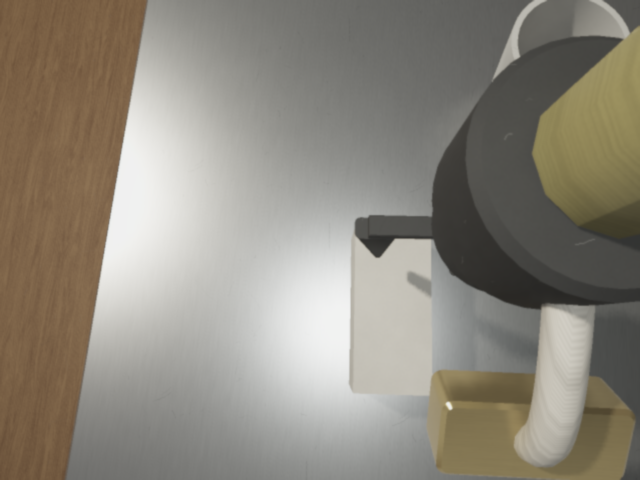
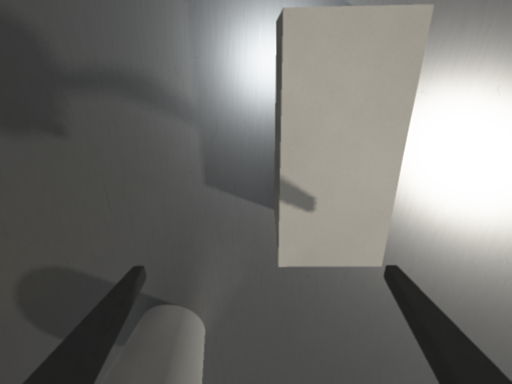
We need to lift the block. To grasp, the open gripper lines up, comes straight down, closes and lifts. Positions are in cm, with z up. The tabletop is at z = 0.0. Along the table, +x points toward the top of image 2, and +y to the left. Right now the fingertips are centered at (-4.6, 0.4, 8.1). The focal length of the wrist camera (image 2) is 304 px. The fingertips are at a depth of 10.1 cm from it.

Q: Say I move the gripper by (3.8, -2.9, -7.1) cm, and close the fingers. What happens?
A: It's held firmly, and lifts cleanly.
